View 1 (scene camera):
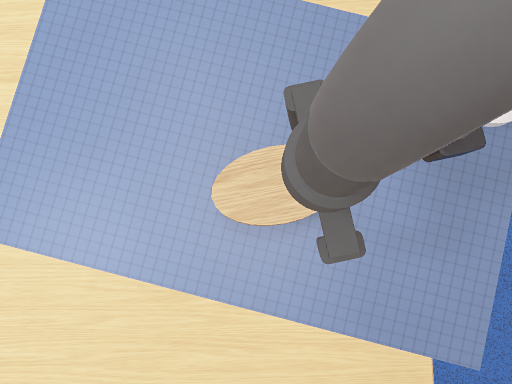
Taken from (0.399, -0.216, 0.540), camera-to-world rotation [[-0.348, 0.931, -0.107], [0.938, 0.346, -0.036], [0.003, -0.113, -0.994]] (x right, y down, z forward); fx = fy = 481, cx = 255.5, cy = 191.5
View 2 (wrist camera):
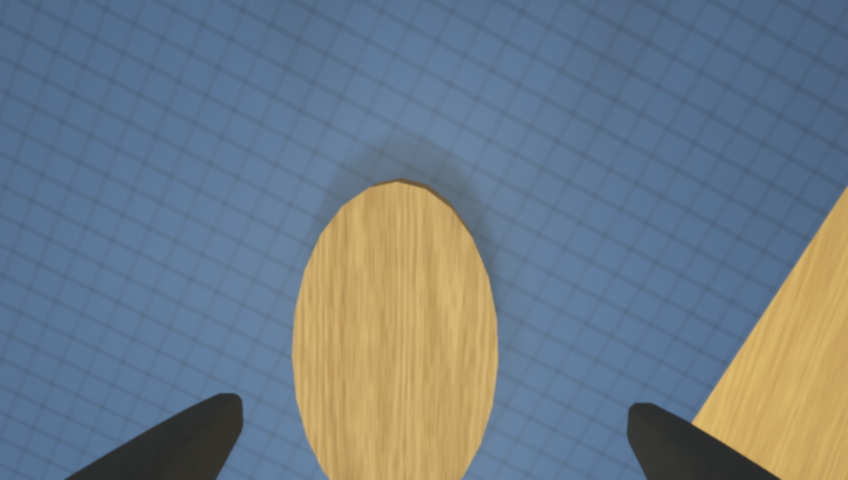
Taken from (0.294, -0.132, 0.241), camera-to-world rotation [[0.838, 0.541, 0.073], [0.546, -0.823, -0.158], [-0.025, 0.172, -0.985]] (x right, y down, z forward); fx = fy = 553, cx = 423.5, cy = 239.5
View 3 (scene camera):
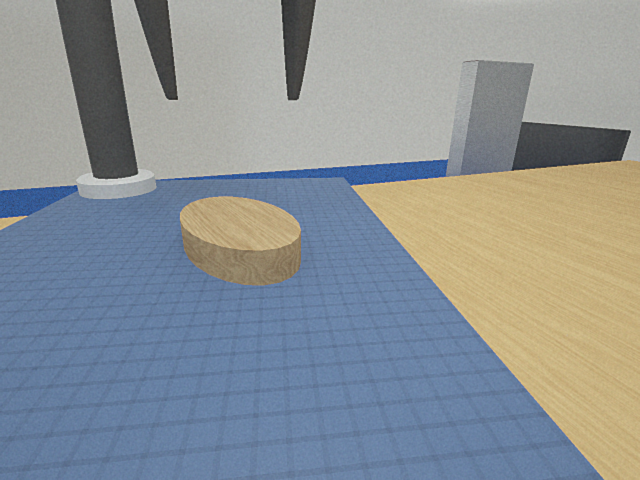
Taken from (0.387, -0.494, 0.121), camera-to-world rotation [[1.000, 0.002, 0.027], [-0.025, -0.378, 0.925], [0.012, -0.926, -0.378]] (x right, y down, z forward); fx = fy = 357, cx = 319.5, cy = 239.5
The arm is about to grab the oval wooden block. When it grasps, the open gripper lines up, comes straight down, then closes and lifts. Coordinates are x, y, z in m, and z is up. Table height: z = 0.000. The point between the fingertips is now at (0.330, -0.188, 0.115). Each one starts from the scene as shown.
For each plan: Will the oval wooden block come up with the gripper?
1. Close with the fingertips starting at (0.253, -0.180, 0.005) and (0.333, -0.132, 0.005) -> No.
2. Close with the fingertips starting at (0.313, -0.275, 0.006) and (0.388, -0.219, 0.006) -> Yes.
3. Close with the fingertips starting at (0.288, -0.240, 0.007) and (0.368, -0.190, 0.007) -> Yes.
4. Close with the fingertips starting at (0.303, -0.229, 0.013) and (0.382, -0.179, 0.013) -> No.
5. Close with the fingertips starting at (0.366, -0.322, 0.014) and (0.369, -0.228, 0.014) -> No.
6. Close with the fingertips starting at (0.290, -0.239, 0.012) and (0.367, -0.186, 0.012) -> Yes.
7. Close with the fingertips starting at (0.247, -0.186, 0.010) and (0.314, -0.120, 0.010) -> No.
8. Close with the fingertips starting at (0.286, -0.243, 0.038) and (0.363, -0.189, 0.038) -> No.
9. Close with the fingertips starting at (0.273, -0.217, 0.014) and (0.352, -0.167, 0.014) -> Yes.
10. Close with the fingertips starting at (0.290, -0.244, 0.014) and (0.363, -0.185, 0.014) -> Yes.
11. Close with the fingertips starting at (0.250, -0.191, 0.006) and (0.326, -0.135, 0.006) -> No.
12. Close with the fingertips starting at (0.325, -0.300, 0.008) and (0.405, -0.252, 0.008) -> No.
